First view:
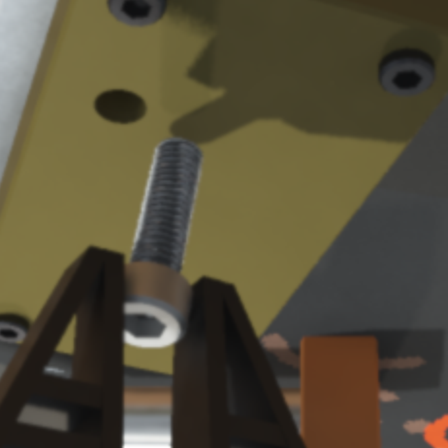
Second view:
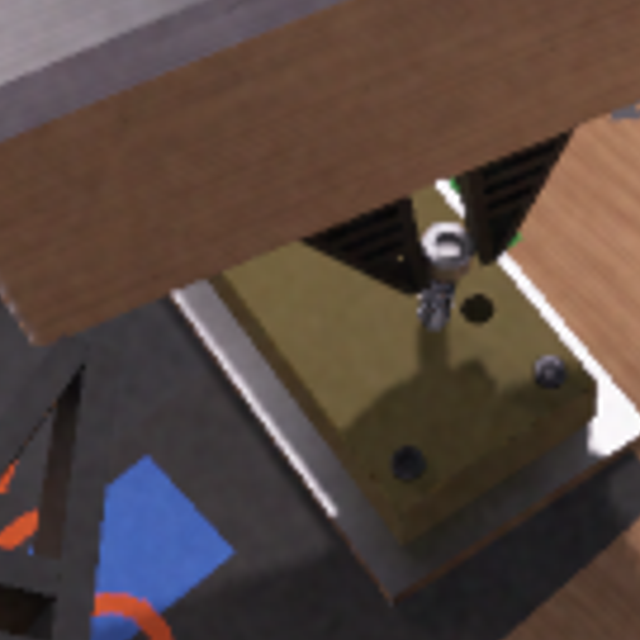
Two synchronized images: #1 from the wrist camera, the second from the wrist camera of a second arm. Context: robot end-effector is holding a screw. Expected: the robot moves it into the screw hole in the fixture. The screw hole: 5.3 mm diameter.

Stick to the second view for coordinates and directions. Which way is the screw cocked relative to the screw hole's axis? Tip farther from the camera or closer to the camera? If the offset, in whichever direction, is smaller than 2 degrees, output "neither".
neither

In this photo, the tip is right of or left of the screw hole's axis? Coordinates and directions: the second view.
Left

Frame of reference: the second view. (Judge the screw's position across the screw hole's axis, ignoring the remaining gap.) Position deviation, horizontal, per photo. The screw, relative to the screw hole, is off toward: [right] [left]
Left

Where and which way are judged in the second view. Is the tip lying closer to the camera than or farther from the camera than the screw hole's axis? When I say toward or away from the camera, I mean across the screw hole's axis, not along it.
Closer

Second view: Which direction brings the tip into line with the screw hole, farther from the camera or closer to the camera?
Farther

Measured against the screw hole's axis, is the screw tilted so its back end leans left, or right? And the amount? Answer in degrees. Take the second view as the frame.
Right, 7 degrees

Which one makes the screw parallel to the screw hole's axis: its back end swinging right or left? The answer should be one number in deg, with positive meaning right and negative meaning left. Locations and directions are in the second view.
-7
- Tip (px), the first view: (179,153)
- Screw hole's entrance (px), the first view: (120,106)
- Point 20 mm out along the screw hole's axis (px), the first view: (98,277)
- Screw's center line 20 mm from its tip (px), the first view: (145,314)
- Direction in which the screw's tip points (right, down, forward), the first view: [0.16, -0.74, 0.65]
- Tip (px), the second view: (433,316)
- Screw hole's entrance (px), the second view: (477,309)
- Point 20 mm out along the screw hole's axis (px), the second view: (477,243)
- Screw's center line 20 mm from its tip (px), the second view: (447,248)
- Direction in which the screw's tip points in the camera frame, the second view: [-0.14, 0.48, 0.87]
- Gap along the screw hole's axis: 2.5 mm
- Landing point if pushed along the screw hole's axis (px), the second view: (433,323)
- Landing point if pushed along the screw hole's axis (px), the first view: (181,134)

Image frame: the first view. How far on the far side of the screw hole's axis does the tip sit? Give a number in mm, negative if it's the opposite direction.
3.3

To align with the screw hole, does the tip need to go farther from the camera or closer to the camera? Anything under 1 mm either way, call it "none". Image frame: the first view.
Closer
